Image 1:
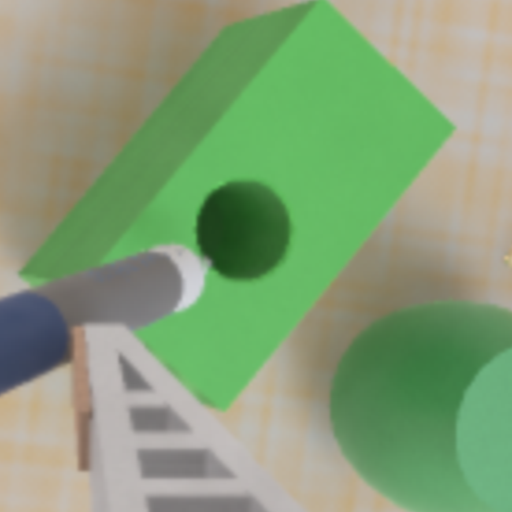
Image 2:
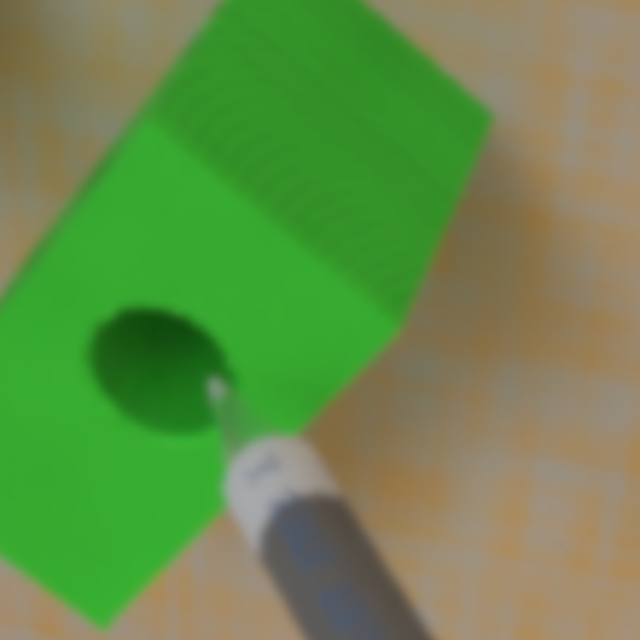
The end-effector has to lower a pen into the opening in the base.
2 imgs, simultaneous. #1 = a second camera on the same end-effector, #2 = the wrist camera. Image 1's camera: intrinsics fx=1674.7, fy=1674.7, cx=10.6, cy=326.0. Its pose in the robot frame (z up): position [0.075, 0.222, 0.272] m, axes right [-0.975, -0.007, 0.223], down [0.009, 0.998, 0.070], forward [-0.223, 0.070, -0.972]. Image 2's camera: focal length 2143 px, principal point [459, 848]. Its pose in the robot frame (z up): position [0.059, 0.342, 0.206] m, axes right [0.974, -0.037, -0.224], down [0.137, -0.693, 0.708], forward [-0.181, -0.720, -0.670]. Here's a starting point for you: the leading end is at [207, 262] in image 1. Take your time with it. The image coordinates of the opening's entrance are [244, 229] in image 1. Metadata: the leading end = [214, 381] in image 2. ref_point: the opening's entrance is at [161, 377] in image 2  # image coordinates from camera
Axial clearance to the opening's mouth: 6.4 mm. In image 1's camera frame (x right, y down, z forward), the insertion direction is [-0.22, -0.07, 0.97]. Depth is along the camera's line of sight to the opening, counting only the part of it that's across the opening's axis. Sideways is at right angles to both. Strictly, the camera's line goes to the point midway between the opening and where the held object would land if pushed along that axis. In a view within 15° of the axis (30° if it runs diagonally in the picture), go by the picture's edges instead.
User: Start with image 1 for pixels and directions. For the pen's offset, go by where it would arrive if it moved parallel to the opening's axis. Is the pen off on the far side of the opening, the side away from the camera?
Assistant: No
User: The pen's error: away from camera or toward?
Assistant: Toward the camera.
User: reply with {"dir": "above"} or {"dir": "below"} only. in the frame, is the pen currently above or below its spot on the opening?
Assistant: {"dir": "below"}
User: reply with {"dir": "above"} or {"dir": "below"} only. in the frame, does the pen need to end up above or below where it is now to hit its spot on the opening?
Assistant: {"dir": "above"}
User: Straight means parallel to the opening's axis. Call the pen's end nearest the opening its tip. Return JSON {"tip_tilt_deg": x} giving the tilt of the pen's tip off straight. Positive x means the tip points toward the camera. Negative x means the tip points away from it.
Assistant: {"tip_tilt_deg": -34}
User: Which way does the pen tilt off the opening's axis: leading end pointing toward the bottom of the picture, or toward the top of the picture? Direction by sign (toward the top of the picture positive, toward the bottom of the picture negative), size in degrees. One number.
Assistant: 6
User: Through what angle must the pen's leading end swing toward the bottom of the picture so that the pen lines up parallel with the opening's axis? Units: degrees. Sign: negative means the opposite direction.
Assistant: 6
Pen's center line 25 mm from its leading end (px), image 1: [158, 282]
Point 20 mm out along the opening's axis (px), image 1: [298, 231]
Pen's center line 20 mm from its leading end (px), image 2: [277, 488]
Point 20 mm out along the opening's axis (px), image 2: [91, 500]
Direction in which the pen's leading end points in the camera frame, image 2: [-0.35, -0.61, 0.71]
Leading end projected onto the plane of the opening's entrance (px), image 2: [234, 343]
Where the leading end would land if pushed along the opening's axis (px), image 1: [192, 261]
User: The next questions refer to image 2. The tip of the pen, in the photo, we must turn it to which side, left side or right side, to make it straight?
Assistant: right
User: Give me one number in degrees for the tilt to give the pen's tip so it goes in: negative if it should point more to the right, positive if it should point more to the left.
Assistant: -26°
